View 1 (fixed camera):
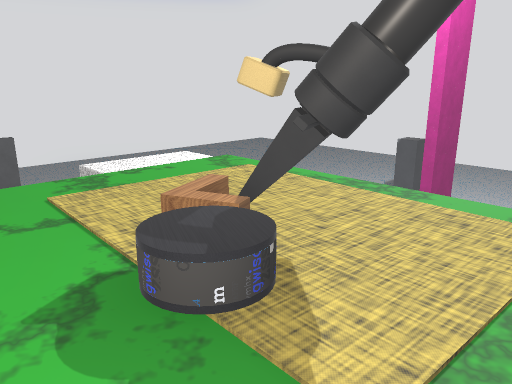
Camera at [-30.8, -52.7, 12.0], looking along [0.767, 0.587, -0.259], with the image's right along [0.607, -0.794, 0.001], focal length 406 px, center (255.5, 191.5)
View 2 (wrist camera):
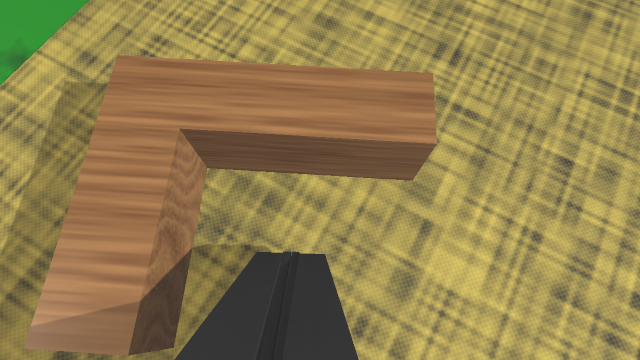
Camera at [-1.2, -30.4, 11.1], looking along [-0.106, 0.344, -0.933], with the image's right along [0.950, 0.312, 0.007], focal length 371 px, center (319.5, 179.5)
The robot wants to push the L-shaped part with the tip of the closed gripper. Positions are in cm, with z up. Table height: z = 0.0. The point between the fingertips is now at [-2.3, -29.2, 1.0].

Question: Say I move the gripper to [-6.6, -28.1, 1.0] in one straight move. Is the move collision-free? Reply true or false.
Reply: false
